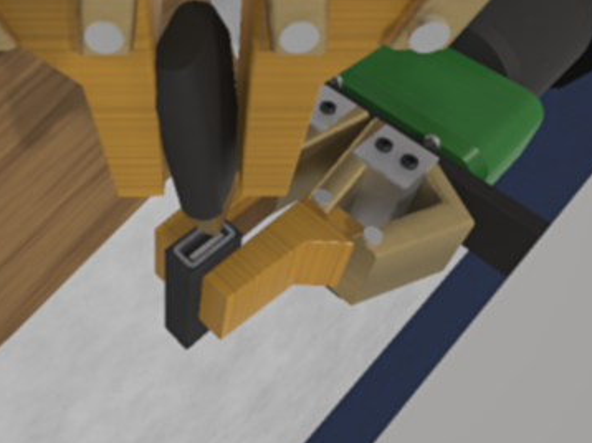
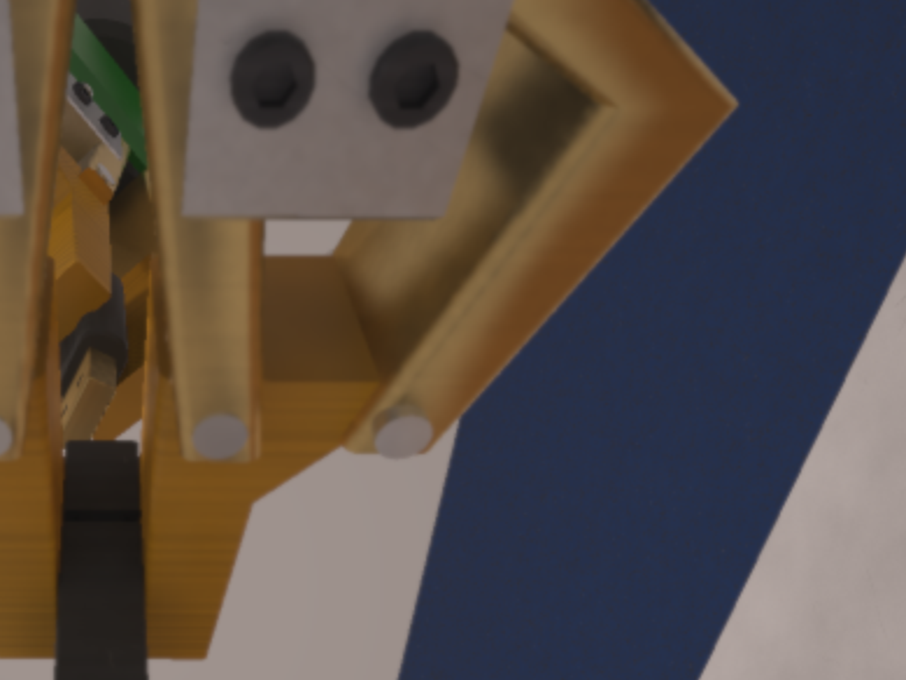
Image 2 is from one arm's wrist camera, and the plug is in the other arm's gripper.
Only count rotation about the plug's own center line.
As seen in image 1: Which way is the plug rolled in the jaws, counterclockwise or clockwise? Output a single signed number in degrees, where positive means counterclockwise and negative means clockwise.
-21

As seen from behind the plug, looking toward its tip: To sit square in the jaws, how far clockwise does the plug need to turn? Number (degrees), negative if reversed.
-21

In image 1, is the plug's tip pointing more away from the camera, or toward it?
away

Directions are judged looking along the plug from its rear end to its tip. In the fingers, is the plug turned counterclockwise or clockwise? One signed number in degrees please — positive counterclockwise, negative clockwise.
-21
